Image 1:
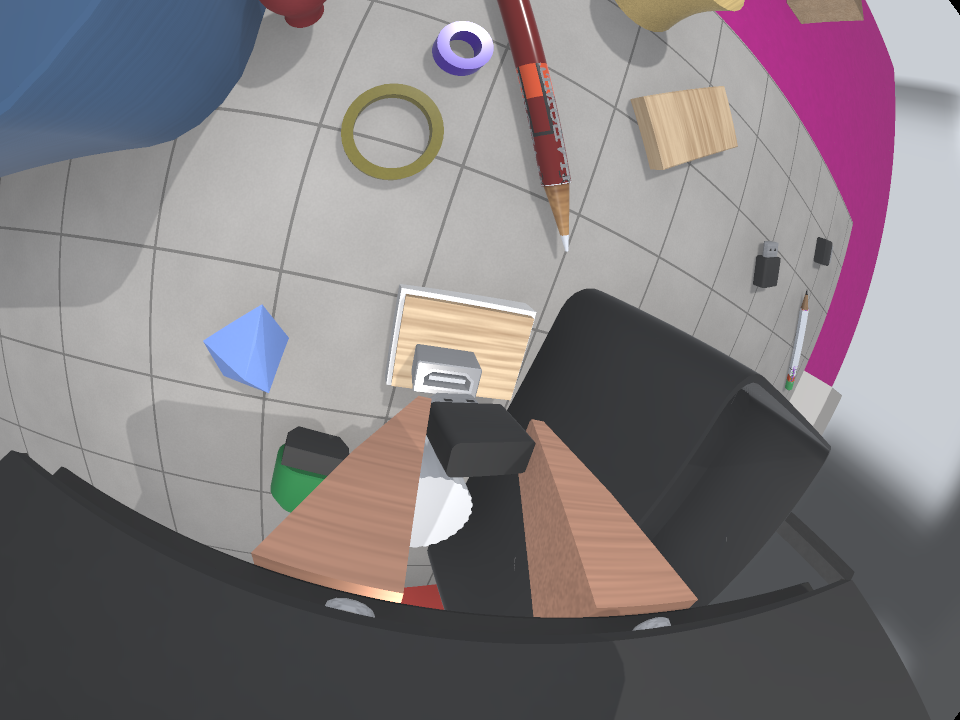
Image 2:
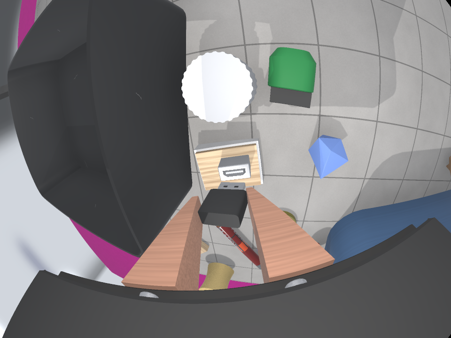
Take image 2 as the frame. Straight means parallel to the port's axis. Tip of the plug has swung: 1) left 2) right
2

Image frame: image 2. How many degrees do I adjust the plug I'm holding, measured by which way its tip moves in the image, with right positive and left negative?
-9.7°

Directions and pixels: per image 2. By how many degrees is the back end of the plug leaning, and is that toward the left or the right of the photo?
9.7°, toward the left.

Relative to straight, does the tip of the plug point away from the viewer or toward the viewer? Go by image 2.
toward

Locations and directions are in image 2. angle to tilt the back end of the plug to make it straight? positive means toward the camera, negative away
+5.9°

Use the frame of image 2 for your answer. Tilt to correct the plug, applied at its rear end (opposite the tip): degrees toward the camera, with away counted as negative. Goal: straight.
5.9°
